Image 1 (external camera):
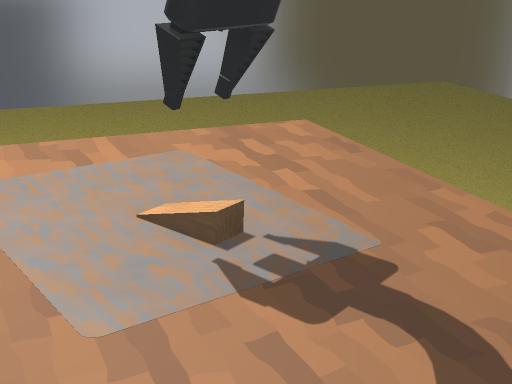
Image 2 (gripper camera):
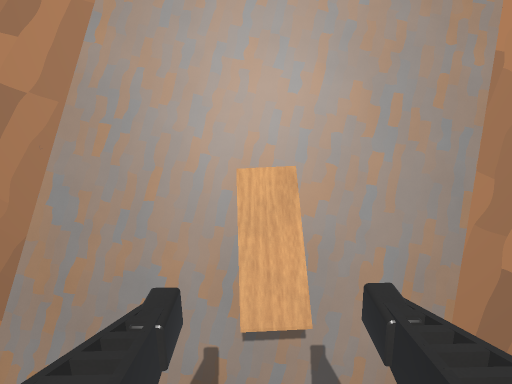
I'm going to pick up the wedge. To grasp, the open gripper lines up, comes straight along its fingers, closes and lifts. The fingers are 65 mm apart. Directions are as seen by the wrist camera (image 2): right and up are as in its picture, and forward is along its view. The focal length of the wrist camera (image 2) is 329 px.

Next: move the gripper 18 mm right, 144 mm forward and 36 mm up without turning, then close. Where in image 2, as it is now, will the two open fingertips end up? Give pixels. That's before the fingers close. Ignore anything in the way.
(245, 198) and (326, 196)

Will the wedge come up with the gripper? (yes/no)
no
